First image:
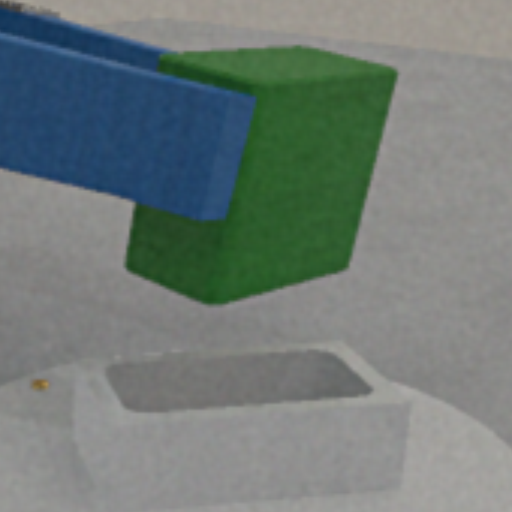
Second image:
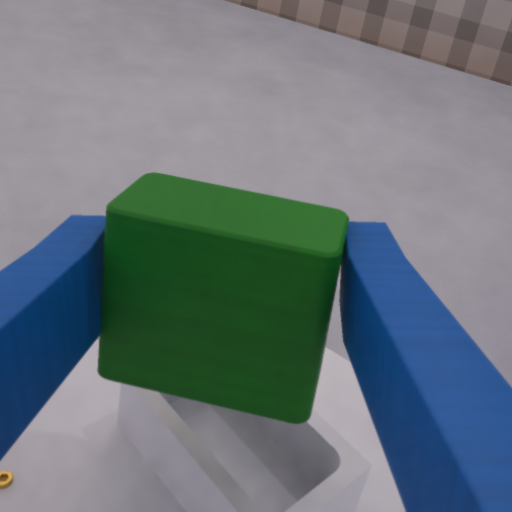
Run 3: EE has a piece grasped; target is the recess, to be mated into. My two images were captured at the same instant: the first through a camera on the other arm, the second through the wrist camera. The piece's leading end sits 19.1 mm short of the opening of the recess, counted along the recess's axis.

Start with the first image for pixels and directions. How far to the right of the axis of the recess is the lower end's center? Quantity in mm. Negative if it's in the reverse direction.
0

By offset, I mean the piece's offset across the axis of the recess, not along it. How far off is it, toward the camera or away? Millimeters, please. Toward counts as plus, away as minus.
-10 mm

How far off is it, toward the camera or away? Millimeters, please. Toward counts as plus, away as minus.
-10 mm

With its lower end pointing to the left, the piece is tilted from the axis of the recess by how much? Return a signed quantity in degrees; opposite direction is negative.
+8

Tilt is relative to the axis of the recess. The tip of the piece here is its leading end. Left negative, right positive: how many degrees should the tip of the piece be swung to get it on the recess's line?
8°

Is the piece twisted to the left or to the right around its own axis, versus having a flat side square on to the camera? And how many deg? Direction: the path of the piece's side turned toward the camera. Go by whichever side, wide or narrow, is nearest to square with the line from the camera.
left, 33 degrees

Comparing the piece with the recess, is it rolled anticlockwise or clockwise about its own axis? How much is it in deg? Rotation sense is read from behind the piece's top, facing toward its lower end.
anticlockwise, 35 degrees

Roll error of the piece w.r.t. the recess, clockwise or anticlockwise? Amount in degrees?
anticlockwise, 35 degrees

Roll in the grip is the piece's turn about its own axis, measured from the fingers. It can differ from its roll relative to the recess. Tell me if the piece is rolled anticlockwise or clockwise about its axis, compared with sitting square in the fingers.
clockwise

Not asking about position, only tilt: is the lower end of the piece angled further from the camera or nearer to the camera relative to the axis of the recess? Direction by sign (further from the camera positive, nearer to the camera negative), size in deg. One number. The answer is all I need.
+1
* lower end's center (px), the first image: (239, 269)
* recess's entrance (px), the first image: (234, 379)
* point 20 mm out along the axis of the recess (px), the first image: (241, 280)
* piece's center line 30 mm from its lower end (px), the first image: (272, 115)
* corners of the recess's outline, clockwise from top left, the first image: (98, 365), (329, 348), (381, 395), (127, 415)
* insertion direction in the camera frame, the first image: [0.02, 0.91, 0.41]
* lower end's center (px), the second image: (213, 369)
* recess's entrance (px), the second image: (243, 417)
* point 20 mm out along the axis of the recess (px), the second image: (256, 357)
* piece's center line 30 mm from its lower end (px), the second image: (228, 251)
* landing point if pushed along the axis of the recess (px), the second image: (203, 428)
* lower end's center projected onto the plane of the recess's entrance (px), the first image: (233, 360)
